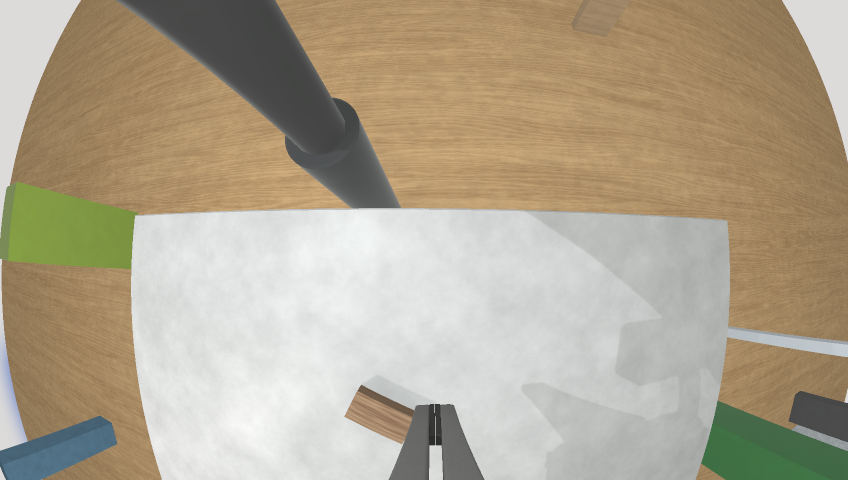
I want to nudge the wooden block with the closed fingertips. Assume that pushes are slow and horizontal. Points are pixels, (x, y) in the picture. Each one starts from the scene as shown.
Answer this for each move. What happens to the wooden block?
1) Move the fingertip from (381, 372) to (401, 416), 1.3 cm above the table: It slides, and turns clockwise by about 25° (seen from above).
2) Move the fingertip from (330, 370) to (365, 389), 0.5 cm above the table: It slides, and turns clockwise by about 10° (seen from above).
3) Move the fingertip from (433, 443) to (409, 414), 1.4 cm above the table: It slides, and turns counterclockwise by about 20° (seen from above).
